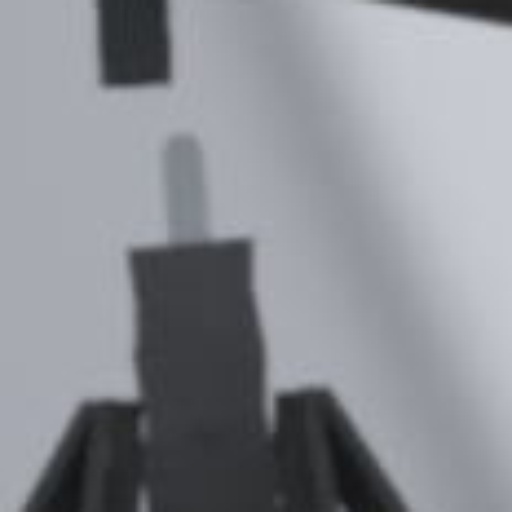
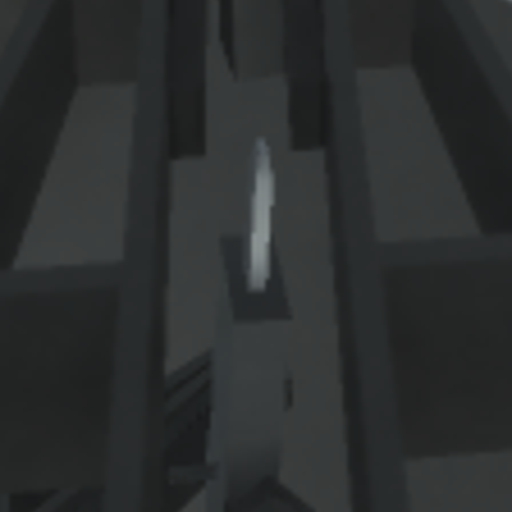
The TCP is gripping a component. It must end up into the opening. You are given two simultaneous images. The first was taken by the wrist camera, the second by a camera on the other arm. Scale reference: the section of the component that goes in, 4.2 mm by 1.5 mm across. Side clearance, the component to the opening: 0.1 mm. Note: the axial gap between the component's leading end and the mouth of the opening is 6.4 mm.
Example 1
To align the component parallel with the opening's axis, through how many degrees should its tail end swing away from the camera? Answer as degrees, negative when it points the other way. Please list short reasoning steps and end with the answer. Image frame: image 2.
Leading end at (262, 146)
30 mm back along its center line: (243, 450)
If it were straight, that would be at (278, 439)
The difference has a component of 8.3 px toward the camera
At about 8.31 px/mm, that's 8.3 / 8.31 = 1.0 mm
Its tail end leans asin(1.0 / 30) = 2° that way, so its leading end points away from the camera
Answer: +2
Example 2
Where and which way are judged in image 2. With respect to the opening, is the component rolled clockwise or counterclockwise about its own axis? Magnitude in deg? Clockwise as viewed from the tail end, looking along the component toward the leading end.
5° counterclockwise
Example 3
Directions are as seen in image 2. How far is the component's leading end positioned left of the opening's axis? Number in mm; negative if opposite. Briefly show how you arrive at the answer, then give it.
Leading end at (262, 146), opening at (252, 57)
Gap along the axis ≈ 6.4 mm
Pushed straight in, it lands at (258, 81)
Its miss has a component of 4.7 px right
Scale that way ≈ 11.16 px/mm
Offset = 4.7 / 11.16 = 0.4 mm
Answer: -0.4
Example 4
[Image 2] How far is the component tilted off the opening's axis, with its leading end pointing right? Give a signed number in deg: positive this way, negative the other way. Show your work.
Leading end at (262, 146)
30 mm back along its center line: (243, 450)
If it were straight, that would be at (278, 439)
The difference has a component of 35.0 px left
At about 10.91 px/mm, that's 35.0 / 10.91 = 3.2 mm
Its tail end leans asin(3.2 / 30) = 6° that way, so its leading end points right
Answer: +6
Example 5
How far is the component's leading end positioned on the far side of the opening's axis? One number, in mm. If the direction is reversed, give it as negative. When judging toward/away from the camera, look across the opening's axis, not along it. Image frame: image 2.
-4.2
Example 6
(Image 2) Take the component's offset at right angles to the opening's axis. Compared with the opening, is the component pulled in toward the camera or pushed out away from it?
Pulled in
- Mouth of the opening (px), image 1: (136, 79)
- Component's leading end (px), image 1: (180, 135)
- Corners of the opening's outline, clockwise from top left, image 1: (114, 77), (158, 75), (157, 81), (113, 83)
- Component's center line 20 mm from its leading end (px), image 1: (197, 324)
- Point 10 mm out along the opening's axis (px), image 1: (140, 172)
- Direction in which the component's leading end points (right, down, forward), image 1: [-0.13, -0.89, 0.44]
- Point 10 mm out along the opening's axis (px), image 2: (258, 156)
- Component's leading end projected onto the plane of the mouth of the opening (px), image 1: (177, 77)
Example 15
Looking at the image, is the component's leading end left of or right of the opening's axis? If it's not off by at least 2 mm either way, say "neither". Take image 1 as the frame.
Right
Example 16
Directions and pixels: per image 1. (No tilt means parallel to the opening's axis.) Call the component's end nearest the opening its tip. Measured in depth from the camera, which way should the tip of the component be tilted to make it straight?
Toward the camera
